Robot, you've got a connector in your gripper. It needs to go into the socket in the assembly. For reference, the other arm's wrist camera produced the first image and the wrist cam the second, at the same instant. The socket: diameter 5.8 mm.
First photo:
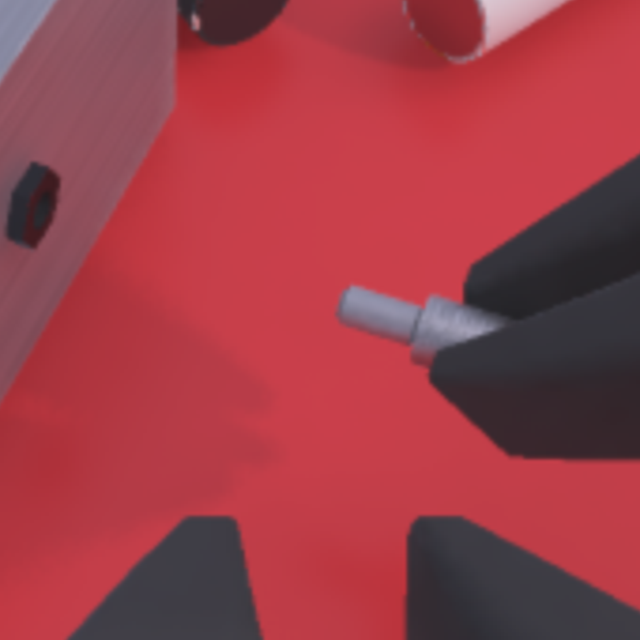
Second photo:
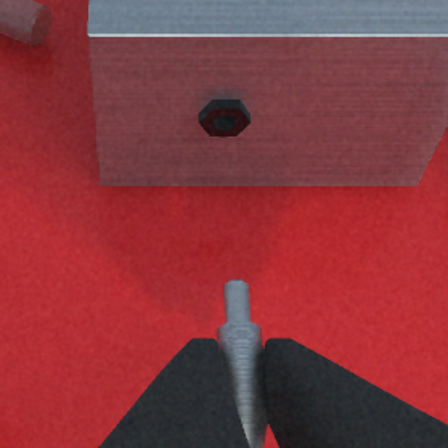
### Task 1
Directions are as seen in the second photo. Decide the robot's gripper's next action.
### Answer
It's lined up and straight, so slide it straight in.
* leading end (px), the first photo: [340, 303]
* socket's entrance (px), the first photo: [42, 209]
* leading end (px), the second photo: [235, 283]
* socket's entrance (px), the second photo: [224, 122]
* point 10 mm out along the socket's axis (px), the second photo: [227, 156]
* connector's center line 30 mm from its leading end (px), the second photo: [244, 420]
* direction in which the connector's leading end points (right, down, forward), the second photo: [0.00, -0.85, 0.52]
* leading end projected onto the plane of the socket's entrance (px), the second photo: [224, 122]
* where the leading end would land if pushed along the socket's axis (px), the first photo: [42, 208]
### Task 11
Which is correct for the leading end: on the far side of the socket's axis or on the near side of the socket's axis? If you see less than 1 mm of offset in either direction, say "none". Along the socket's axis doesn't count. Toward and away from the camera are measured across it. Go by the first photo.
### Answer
none
